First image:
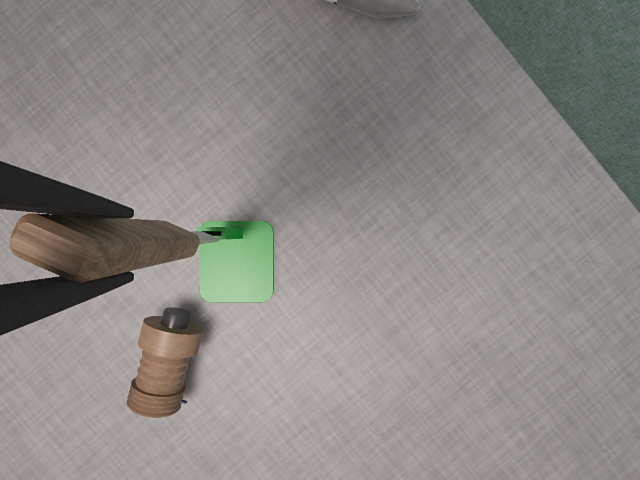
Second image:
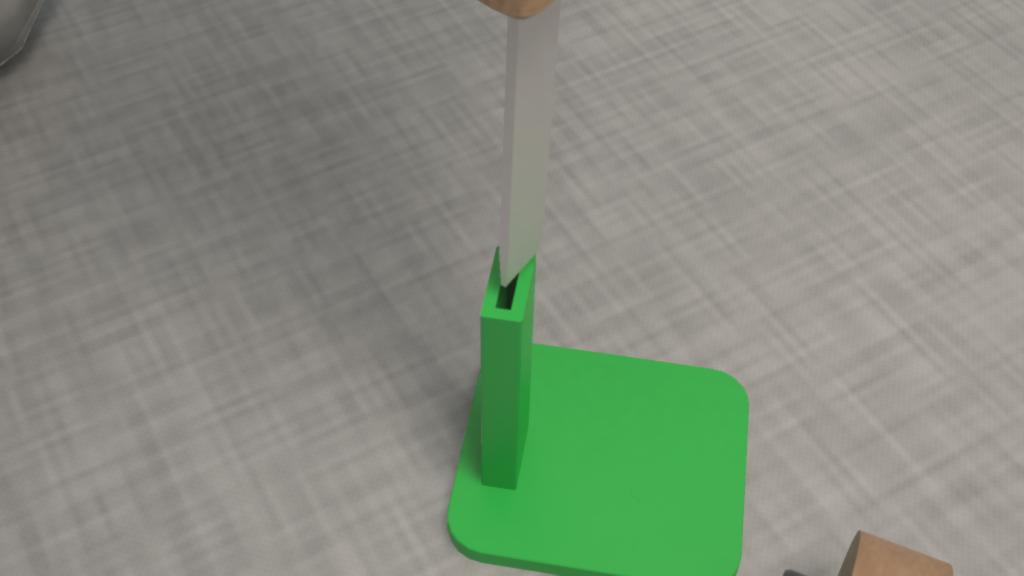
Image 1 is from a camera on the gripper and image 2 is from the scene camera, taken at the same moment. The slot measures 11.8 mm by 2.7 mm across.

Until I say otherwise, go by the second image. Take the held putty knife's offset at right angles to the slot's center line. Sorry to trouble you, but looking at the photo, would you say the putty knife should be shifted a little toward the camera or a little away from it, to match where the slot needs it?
toward
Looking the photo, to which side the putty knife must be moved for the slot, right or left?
Left
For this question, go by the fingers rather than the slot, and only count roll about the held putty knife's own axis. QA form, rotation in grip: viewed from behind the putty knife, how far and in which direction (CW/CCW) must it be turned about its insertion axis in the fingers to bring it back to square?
24° CCW
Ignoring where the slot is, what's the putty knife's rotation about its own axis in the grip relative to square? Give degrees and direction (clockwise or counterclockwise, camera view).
24° clockwise
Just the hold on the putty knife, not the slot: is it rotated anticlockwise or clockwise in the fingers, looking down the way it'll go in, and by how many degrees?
Clockwise, 24°
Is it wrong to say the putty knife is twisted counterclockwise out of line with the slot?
Yes
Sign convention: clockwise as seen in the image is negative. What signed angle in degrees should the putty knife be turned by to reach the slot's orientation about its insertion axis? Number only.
24
